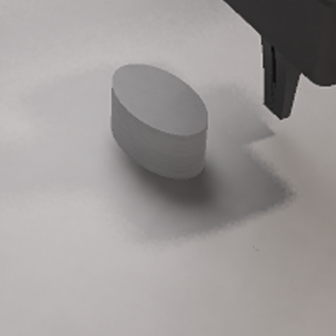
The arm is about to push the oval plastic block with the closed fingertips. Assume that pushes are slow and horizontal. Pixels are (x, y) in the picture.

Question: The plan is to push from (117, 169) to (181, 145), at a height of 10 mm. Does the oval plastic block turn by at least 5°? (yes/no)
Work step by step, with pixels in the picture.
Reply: In the picture, it goes mostly right.
The center of mass is at (158, 120). Projected to the push's height, it's at (157, 128).
The push's line passes below the center of mass.
Pushing right, below the center of mass, turns it counterclockwise.
Answer: yes
